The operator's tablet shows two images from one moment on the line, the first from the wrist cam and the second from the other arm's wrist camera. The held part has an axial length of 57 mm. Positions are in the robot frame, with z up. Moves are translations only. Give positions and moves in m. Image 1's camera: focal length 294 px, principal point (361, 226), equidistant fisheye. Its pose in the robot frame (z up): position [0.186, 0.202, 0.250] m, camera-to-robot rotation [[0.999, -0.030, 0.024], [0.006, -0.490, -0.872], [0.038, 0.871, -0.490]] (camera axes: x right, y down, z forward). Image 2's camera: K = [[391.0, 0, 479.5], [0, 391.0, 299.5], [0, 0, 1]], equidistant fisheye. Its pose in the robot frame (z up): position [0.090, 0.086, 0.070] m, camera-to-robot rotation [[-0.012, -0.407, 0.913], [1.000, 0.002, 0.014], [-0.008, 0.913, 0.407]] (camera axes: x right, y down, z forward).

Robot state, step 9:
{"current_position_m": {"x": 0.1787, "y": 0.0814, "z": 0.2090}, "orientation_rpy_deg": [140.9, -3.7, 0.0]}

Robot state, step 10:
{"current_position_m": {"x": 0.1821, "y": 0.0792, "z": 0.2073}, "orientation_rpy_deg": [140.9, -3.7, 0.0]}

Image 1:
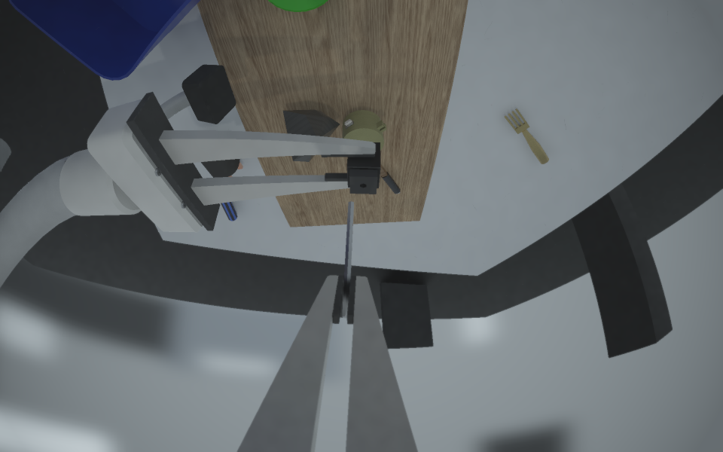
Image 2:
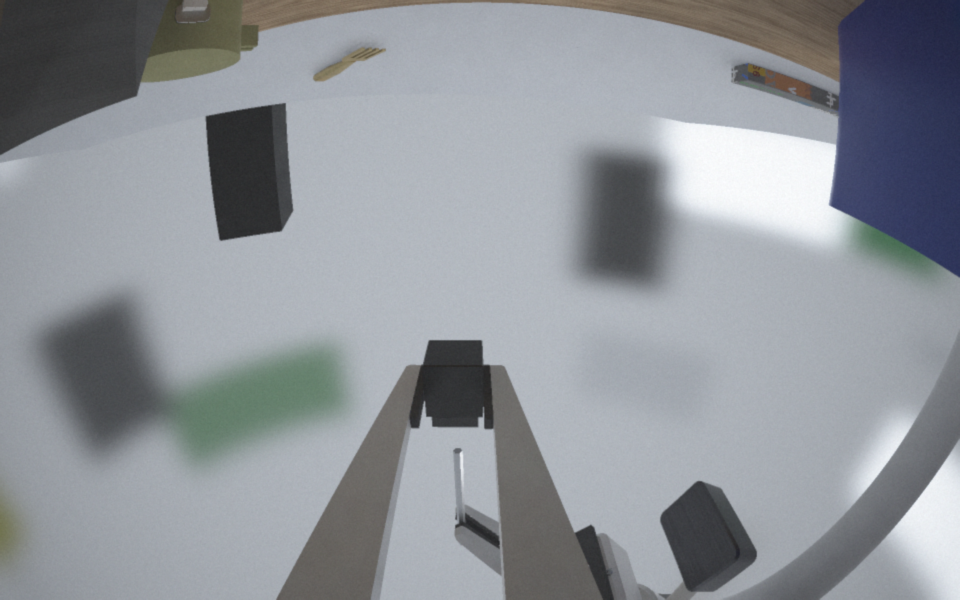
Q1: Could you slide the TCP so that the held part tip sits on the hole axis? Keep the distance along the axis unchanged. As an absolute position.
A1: {"x": 0.1878, "y": 0.0787, "z": 0.2077}
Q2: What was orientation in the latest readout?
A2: [140.9, -3.7, 0.0]
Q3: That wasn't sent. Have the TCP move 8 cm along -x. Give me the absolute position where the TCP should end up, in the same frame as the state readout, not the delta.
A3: {"x": 0.1021, "y": 0.0792, "z": 0.2073}
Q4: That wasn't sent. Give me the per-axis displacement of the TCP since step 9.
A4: {"x": 0.0034, "y": -0.0022, "z": -0.0017}
